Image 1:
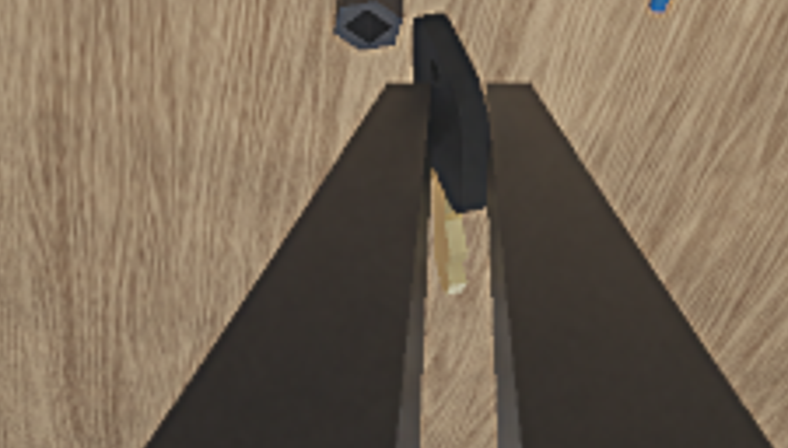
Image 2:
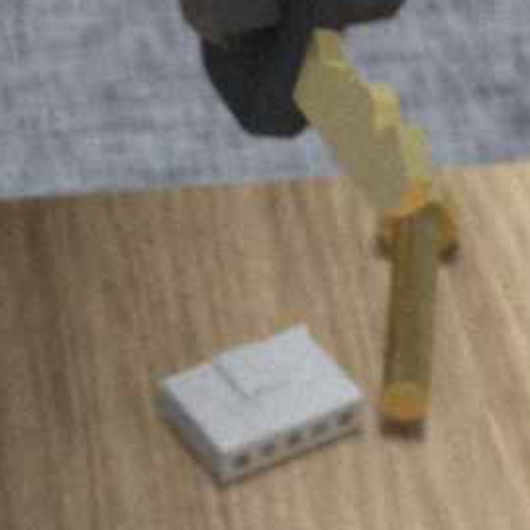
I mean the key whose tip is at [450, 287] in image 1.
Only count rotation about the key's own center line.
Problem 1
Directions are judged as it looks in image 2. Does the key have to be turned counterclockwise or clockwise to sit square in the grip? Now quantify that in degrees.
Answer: counterclockwise, 17°
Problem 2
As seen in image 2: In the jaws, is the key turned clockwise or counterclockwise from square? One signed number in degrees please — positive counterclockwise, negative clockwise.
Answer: -17
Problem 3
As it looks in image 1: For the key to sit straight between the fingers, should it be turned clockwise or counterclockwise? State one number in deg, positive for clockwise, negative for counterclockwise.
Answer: 17
